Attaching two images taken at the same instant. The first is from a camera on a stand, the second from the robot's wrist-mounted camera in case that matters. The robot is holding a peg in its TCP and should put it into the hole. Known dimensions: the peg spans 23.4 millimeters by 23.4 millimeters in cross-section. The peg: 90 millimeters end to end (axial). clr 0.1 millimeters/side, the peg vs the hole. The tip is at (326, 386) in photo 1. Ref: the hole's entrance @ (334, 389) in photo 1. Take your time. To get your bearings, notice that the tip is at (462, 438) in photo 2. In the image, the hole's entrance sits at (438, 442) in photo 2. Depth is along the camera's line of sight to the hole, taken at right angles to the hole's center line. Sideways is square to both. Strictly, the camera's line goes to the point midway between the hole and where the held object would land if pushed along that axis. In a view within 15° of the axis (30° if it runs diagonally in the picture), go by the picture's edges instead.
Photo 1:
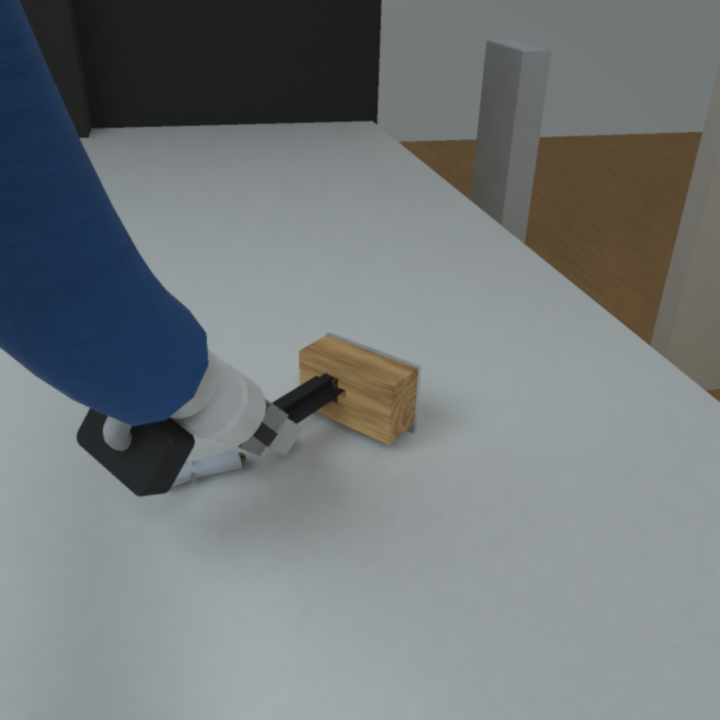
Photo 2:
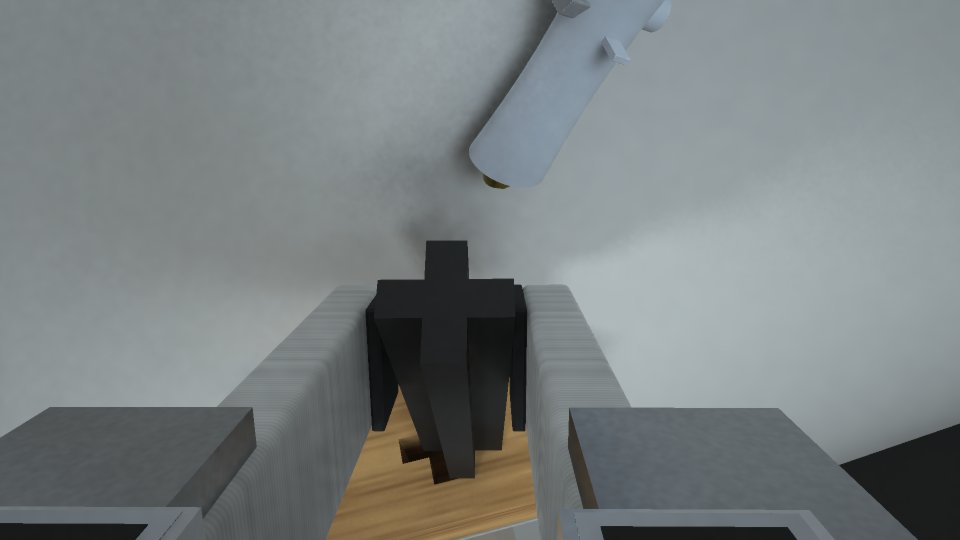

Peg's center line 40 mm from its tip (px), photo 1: (294, 407)
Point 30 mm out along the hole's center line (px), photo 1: (310, 405)
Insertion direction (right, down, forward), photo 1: [0.59, -0.38, 0.71]
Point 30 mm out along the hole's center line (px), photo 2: (430, 411)
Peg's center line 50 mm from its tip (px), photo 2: (455, 381)
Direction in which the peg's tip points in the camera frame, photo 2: [0.01, 0.52, 0.86]
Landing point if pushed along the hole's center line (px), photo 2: (462, 438)
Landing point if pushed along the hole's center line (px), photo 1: (327, 386)
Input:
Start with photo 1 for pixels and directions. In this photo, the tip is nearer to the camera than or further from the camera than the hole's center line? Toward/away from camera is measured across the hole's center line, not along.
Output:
Further
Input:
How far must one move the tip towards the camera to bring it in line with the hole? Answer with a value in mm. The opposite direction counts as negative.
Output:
+4.7
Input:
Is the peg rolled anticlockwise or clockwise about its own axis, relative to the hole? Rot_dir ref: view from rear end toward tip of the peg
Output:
Clockwise
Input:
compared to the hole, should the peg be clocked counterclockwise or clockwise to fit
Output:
counterclockwise
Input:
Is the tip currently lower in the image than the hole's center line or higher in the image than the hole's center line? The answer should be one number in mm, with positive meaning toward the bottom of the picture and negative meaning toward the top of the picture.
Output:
-5.7
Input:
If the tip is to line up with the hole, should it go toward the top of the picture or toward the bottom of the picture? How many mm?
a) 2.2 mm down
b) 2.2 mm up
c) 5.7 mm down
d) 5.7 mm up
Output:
c
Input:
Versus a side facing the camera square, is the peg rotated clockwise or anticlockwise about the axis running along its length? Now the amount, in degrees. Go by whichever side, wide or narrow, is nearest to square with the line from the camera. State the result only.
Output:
Anticlockwise, 33°
